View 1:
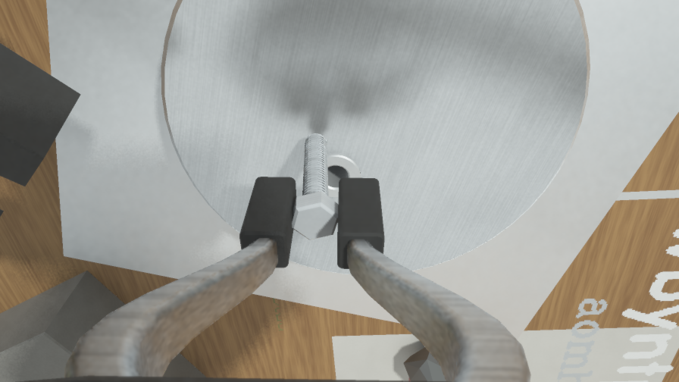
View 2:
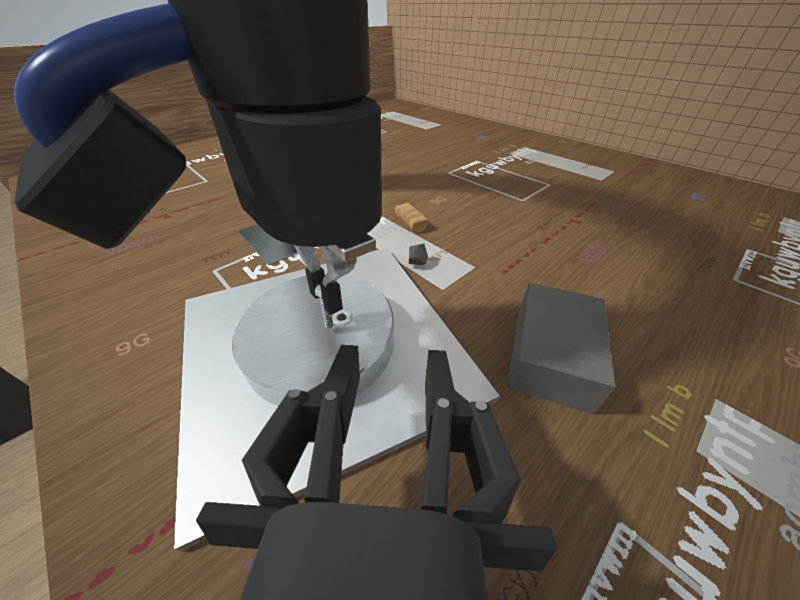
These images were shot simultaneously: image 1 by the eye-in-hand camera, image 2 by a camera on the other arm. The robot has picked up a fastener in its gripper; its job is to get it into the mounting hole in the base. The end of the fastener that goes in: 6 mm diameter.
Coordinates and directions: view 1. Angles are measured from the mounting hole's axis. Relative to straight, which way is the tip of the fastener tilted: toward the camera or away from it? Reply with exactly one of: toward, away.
toward
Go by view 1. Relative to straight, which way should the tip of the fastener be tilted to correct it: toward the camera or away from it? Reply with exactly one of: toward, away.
away
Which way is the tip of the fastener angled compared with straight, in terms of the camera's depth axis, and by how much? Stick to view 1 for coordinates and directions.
Toward the camera, 4°
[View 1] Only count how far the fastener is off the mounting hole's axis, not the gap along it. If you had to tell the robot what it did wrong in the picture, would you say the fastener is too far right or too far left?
I'd say it's too far left.
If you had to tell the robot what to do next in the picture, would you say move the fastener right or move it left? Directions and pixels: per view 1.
I'd say move it right.
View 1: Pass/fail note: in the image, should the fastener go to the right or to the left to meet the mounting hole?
To the right
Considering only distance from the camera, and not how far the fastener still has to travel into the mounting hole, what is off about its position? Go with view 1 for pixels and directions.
It is too close to the camera
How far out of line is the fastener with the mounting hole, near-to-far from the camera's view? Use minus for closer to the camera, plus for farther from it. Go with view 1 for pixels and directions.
-12.5 mm
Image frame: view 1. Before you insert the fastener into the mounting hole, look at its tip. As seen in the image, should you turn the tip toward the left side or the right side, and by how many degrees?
The right side, 3 degrees
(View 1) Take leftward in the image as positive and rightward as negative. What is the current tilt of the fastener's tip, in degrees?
3°
